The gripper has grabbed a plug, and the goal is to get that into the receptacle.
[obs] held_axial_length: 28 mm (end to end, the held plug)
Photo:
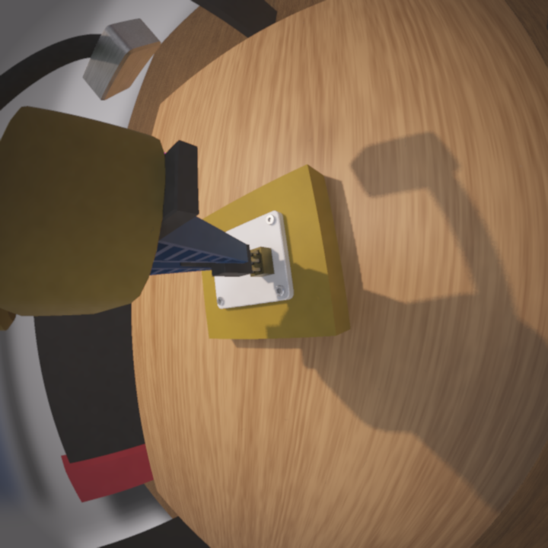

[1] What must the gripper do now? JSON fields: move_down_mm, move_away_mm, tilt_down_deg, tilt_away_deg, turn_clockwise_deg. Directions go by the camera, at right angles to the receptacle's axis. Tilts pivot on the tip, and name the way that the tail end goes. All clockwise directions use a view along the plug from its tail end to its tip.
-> {"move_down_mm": 0.0, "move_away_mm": -0.1, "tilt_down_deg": 0, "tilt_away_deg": 0, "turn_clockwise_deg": 0}

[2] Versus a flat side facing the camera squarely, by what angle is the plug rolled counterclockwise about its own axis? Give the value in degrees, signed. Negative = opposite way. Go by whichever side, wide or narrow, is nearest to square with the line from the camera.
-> 15.5

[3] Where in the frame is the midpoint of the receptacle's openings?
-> (255, 261)

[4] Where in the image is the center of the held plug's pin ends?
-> (255, 261)

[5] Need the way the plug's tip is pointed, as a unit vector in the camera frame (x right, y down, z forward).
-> [0.63, 0.02, 0.77]

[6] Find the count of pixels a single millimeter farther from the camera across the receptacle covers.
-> 1.2

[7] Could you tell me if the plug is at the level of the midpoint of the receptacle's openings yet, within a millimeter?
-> yes

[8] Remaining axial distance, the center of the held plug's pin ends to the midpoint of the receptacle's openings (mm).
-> 0.2 mm

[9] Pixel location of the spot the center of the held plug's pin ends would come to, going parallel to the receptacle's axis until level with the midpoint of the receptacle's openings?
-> (255, 261)

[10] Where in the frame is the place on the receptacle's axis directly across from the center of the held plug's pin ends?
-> (255, 261)
